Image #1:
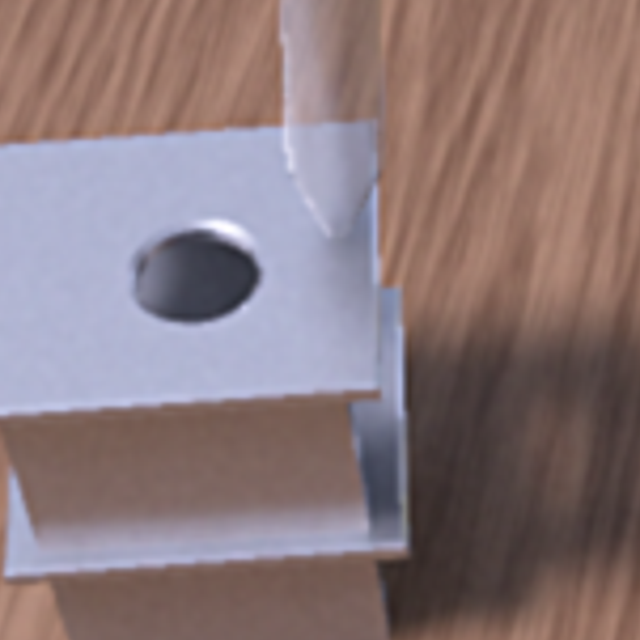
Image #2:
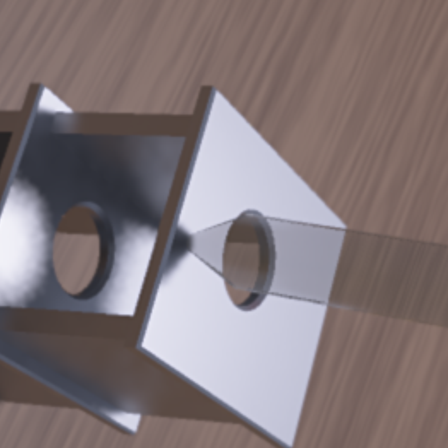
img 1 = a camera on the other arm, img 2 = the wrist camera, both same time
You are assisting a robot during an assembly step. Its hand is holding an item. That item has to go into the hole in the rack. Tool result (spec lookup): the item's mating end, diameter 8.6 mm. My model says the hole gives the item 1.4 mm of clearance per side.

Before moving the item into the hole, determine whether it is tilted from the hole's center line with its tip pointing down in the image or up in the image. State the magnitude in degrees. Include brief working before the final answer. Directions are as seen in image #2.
Tip at (192, 242)
30 mm back along its center line: (411, 280)
If it were straight, that would be at (432, 255)
The difference has a component of 25.4 px down in the image
At about 9.29 px/mm, that's 25.4 / 9.29 = 2.7 mm
Its back end leans asin(2.7 / 30) = 5° that way, so its tip points up in the image
Final answer: 5° up
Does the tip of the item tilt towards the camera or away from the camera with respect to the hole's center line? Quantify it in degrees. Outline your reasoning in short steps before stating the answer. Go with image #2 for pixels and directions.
If it were straight, the item would be seen about 57° from end-on
It's seen about 49° from end-on
Its back end leans 57 - 49 = 8° towards the camera, so its tip points away from the camera
Final answer: 8° away
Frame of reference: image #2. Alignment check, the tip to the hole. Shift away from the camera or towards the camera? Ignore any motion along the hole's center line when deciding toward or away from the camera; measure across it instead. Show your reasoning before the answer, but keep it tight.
Image #2: tip at (192, 242), hole at (249, 260)
Image #1: tip at (337, 230), hole at (196, 271)
Let g be the gap along the axis, d the offset away from image #2's camera, and s the offset downward in image #2
s ≈ -1.7 mm
In image #2 it looks -6.5 mm out along the axis: 0.86 g + 0.51 d = -6.5
In image #1 it looks 13.4 mm across the axis (right is positive): -0.98 d - 0.21 s = 13.4
Solving: g = 0.3 mm, d = -13.3 mm
Final answer: away
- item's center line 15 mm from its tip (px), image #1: (334, 99)
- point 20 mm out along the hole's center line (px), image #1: (161, 117)
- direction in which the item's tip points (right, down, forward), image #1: [-0.07, 0.68, 0.73]
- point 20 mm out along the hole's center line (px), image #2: (397, 268)
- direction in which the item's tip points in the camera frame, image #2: [-0.89, -0.15, 0.43]
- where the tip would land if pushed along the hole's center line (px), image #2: (190, 242)
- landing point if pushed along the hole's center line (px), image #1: (337, 233)
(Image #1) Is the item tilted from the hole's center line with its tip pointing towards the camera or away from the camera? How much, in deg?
7° towards
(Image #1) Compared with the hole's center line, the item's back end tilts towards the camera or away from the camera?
away
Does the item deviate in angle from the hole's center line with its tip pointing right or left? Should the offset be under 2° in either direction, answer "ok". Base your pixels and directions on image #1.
left
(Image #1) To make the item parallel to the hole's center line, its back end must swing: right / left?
left
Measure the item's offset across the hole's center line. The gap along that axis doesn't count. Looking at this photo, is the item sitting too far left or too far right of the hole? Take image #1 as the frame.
It's sitting too far right.
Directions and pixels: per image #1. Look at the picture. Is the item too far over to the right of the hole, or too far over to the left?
right
